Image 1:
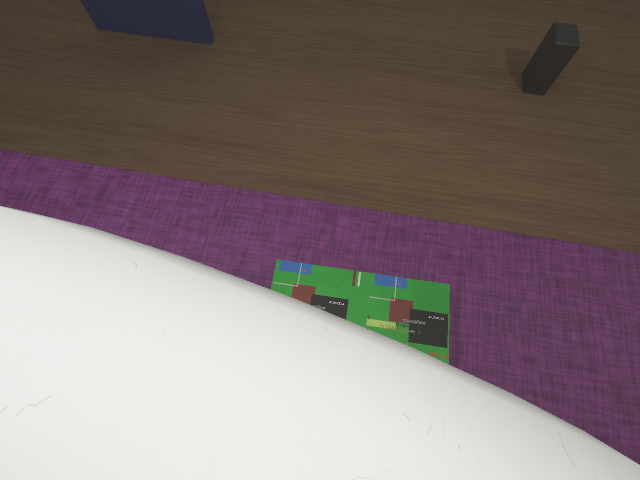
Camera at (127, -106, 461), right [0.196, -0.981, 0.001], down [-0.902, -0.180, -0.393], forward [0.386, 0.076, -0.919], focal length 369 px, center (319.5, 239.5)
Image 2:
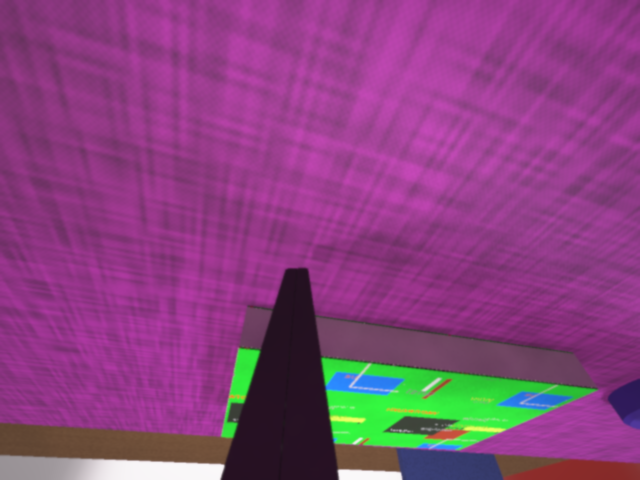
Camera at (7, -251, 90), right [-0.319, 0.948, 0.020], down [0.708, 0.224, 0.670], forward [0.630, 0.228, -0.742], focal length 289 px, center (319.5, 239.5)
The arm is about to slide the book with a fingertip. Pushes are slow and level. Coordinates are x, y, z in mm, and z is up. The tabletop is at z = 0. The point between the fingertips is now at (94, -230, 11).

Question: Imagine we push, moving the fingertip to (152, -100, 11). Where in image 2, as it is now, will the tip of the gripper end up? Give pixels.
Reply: (468, 370)

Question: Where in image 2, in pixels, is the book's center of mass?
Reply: (383, 398)

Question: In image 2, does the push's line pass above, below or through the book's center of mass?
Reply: Above it

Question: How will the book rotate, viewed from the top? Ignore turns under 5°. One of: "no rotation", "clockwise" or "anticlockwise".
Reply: clockwise

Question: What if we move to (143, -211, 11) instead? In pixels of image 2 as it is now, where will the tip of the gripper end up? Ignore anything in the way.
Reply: (306, 338)

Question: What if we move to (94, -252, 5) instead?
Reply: (245, 250)
